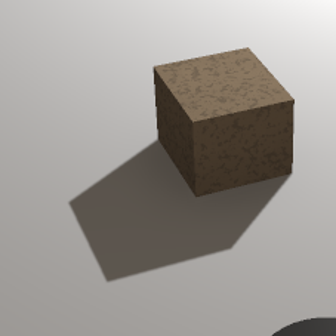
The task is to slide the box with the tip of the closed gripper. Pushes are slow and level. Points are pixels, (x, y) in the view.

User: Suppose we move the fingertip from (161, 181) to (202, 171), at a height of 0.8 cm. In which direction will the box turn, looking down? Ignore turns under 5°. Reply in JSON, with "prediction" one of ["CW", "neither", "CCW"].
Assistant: {"prediction": "CCW"}
